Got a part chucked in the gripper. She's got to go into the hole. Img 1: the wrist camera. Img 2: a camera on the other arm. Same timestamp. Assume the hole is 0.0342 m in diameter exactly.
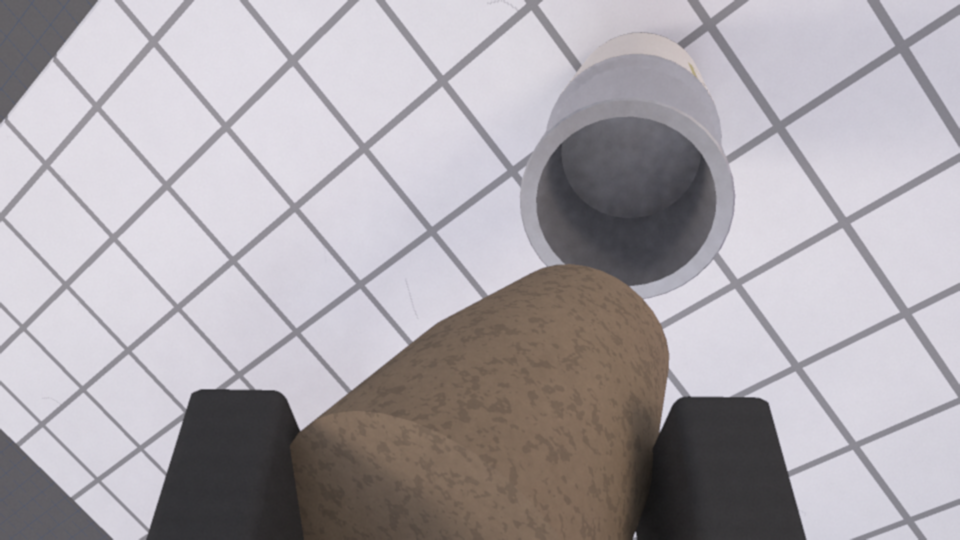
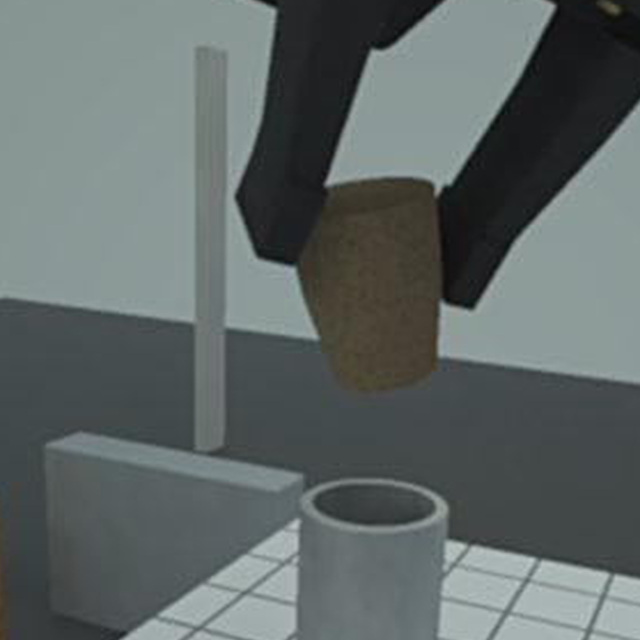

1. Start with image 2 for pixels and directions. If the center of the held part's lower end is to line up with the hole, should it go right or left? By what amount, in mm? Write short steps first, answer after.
Leading end at (385, 369), hole at (374, 503)
Gap along the axis ≈ 40.0 mm
Pushed straight in, it lands at (377, 517)
Its miss has a component of 3.5 px right
Scale that way ≈ 3.71 px/mm
Offset = 3.5 / 3.71 = 0.9 mm
Answer: 0.9 mm left
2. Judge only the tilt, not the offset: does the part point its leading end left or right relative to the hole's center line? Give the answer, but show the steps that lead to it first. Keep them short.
Leading end at (385, 369)
30 mm back along its center line: (367, 254)
If it were straight, that would be at (392, 248)
The difference has a component of 24.6 px left
At about 4.15 px/mm, that's 24.6 / 4.15 = 5.9 mm
Its back end leans asin(5.9 / 30) = 11° that way, so its leading end points right
Answer: Right
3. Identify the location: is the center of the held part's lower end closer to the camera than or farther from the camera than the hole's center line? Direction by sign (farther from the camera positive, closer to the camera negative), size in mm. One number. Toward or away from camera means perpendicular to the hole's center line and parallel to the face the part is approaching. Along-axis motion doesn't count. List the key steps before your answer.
Image 2: leading end at (385, 369), hole at (374, 503)
Image 1: leading end at (581, 344), hole at (623, 205)
Let g be the gap along the axis, d the offset away from image 2's camera, and s the offset to the right in image 2
s ≈ 1.0 mm
In image 2 it looks 33.9 mm out along the axis: 0.94 g + 0.35 d = 33.9
In image 1 it looks 21.1 mm out along the axis: 0.3 g - 0.85 d + 0.43 s = 21.1
Solving: g = 39.9 mm, d = -10.2 mm
Answer: -10.2
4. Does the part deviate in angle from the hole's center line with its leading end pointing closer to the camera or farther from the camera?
Farther
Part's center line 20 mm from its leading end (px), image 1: (524, 423)
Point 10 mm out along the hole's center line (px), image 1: (621, 221)
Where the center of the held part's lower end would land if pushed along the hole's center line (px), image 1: (599, 249)
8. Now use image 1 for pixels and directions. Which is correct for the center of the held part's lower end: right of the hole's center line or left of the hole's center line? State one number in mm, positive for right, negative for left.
-3.4
